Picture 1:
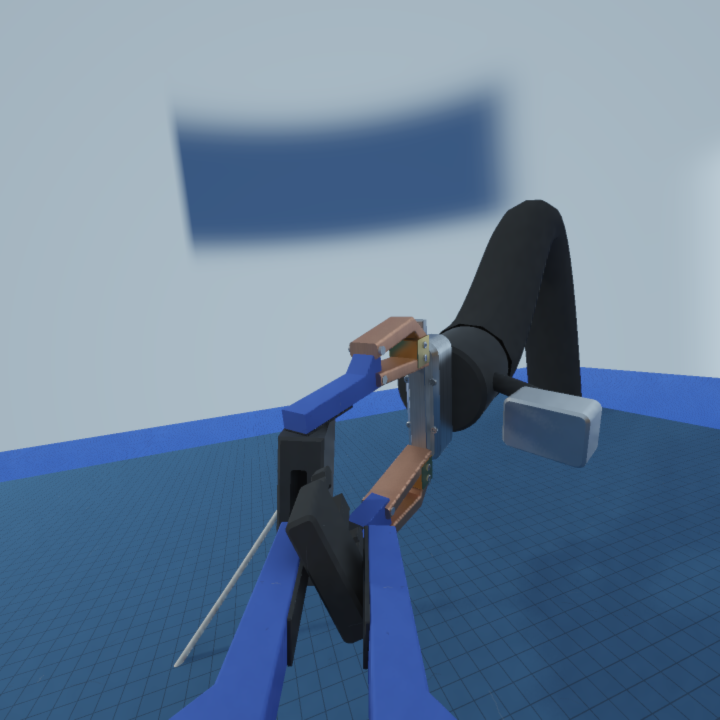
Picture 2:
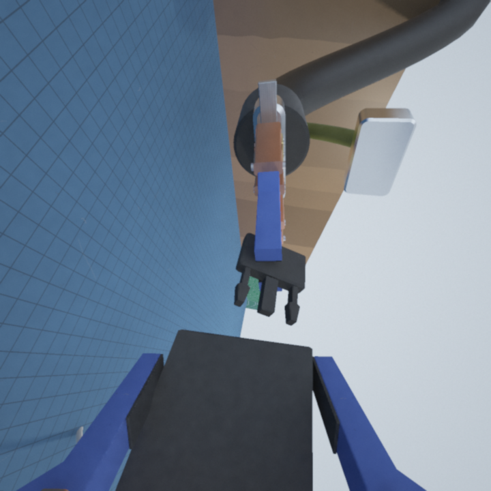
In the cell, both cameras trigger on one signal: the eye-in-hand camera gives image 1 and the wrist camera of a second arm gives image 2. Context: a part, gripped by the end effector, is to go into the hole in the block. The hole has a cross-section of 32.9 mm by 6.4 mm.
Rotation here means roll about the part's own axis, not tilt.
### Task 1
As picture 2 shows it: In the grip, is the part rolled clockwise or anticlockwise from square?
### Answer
clockwise
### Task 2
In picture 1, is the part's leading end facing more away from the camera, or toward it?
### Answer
away
